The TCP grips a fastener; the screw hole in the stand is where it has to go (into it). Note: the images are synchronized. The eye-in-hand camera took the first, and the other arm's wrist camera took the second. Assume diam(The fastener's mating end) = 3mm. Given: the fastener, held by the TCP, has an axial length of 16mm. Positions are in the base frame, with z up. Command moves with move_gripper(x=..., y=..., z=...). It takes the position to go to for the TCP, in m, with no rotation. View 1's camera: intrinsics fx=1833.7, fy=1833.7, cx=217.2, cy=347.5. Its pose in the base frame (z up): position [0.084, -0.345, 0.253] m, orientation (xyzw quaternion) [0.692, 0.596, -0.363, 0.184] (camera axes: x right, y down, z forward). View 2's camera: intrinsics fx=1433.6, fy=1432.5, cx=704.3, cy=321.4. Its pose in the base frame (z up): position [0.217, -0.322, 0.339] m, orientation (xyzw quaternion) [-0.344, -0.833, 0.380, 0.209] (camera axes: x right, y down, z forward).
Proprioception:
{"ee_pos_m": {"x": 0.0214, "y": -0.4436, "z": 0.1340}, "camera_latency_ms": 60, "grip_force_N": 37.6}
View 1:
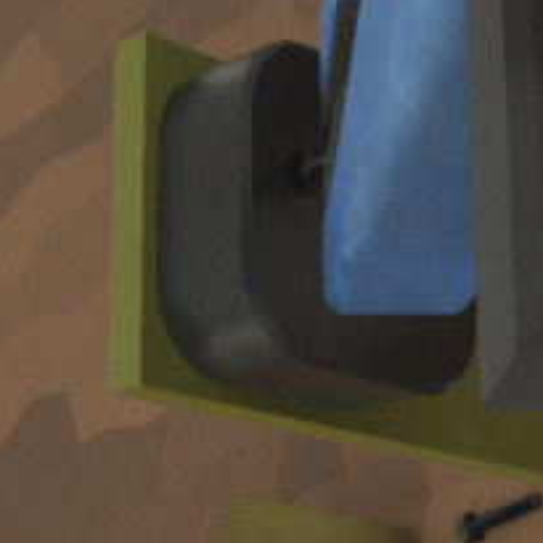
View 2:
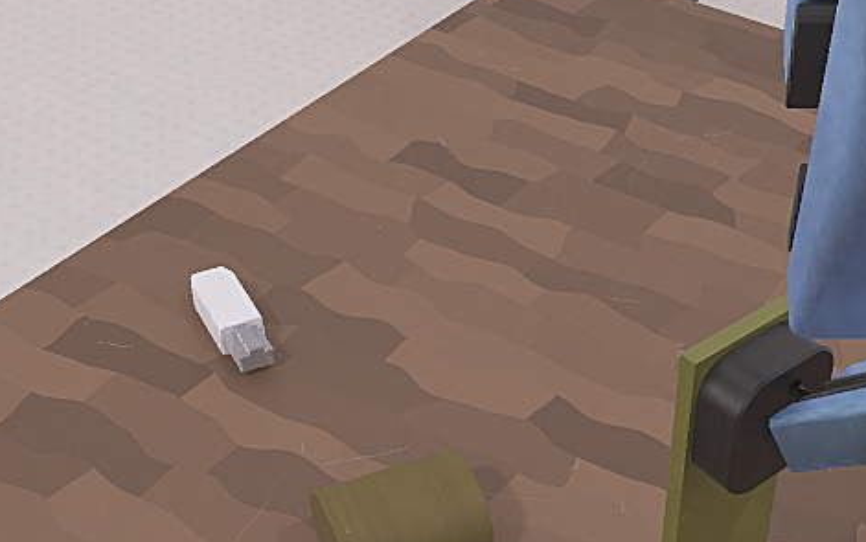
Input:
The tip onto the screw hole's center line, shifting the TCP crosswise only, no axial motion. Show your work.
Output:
Now at {"x": 0.0214, "y": -0.4436, "z": 0.1340}
Move by {"x": 0.0000, "y": 0.0000, "z": 0.0002}
x: 0.0214 + 0.0000 = 0.0214
y: -0.4436 + 0.0000 = -0.4436
z: 0.1340 + 0.0002 = 0.1342
=> move_gripper(x=0.0214, y=-0.4436, z=0.1342)
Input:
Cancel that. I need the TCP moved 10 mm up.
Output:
move_gripper(x=0.0214, y=-0.4436, z=0.1440)
